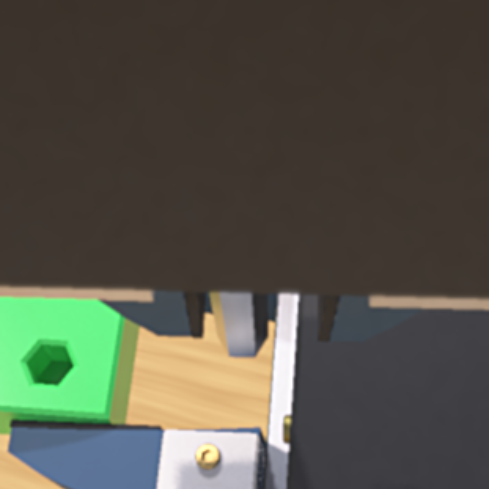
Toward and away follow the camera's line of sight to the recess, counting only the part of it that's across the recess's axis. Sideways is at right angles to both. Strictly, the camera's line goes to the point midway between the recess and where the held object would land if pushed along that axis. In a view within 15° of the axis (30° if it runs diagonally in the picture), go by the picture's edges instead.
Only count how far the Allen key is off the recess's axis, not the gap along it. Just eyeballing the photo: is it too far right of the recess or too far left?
It's too far right.
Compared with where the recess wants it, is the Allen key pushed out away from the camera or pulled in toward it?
Pulled in
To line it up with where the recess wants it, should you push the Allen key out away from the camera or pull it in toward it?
Push out
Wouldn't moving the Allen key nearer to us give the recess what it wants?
No
